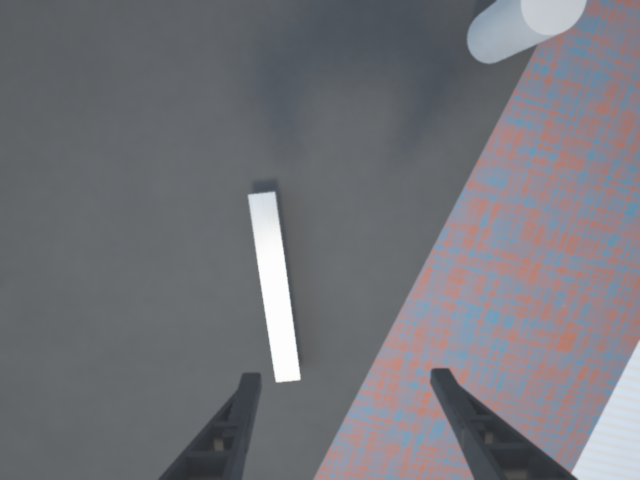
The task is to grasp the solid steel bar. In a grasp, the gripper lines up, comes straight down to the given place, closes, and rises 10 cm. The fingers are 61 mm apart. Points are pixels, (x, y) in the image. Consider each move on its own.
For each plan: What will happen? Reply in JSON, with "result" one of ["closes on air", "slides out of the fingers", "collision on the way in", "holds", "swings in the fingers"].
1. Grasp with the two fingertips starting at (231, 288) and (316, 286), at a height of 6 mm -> {"result": "holds"}
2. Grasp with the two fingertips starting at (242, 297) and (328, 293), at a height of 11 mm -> {"result": "holds"}
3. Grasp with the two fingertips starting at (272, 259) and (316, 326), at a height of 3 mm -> {"result": "collision on the way in"}
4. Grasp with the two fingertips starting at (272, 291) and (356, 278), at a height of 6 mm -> {"result": "collision on the way in"}
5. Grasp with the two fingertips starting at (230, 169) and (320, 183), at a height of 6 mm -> {"result": "closes on air"}
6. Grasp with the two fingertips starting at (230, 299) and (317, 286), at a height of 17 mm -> {"result": "closes on air"}
